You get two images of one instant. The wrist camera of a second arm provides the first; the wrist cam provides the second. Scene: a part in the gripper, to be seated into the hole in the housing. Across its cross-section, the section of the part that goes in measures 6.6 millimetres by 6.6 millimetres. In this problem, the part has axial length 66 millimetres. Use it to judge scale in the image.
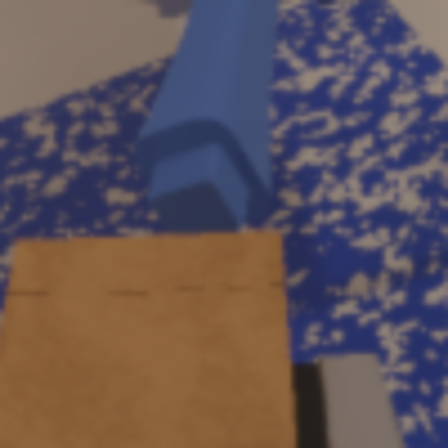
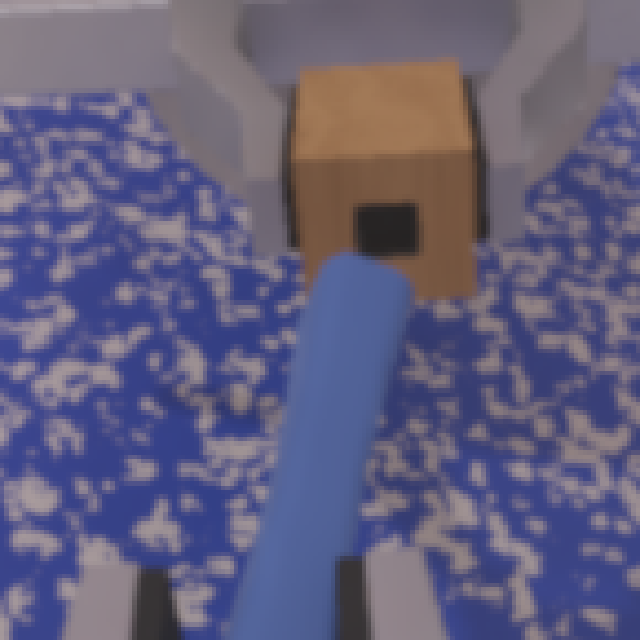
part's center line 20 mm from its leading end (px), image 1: (220, 86)
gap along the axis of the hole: 12 mm
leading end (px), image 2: (360, 283)
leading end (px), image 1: (194, 215)
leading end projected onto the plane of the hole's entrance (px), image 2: (360, 221)
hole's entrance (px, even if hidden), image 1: (158, 328)
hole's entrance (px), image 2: (387, 231)
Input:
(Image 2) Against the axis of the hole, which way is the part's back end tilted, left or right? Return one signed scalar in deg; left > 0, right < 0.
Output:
7
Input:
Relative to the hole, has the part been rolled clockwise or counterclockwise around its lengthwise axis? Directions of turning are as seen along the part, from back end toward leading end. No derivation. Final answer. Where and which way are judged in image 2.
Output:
clockwise
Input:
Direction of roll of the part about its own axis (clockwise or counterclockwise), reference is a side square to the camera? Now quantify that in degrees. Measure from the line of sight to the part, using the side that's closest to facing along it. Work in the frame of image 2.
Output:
10° clockwise
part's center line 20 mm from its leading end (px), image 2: (333, 405)
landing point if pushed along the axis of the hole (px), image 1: (193, 313)
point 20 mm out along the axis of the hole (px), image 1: (165, 176)
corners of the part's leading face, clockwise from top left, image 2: (341, 248), (401, 269), (379, 316), (320, 295)
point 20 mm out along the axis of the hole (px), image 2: (390, 337)
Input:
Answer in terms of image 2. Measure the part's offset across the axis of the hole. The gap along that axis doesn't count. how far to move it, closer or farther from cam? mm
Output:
farther, 1 mm
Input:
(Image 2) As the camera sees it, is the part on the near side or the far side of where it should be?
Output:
the near side
